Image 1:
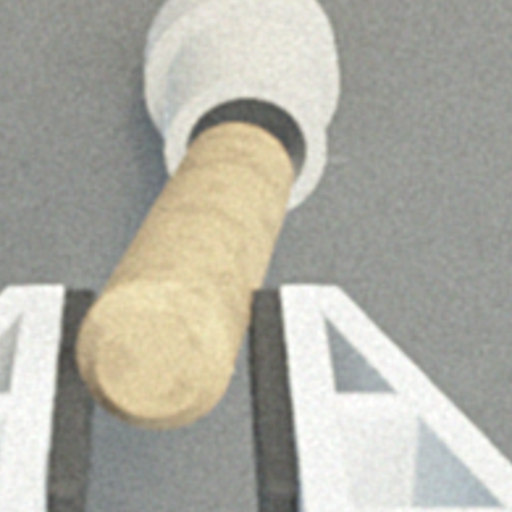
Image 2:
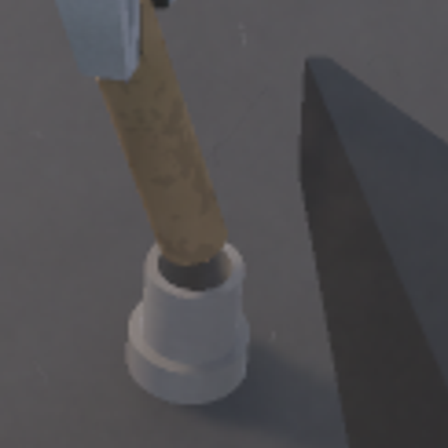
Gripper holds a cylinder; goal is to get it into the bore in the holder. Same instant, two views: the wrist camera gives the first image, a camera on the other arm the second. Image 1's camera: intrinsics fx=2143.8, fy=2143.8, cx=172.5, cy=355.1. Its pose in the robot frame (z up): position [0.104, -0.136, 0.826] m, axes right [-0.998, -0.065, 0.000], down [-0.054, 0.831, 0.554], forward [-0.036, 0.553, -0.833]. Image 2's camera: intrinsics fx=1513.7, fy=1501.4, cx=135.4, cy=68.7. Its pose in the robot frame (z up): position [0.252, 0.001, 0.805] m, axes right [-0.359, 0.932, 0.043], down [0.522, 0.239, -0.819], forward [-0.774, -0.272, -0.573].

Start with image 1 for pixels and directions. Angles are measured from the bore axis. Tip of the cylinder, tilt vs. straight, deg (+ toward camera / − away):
-17°
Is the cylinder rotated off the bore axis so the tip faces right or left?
Right
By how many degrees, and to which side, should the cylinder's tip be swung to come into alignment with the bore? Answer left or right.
6 degrees, left
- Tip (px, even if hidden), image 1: [237, 176]
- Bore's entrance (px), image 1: [245, 152]
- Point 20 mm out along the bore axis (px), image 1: [252, 266]
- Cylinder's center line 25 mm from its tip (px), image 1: [206, 244]
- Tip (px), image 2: [195, 246]
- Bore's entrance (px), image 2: [195, 265]
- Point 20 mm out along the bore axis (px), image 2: [204, 159]
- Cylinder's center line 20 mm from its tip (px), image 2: [160, 145]
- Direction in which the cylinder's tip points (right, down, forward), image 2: [0.27, 0.77, 0.58]
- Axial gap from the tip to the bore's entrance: 0.45 cm
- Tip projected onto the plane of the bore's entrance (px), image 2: [193, 269]
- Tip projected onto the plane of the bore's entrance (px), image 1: [236, 152]
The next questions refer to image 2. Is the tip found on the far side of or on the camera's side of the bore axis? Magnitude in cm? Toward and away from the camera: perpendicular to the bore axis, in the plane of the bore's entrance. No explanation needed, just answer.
0.09 cm to the camera's side
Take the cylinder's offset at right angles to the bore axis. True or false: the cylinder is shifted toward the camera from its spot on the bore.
True
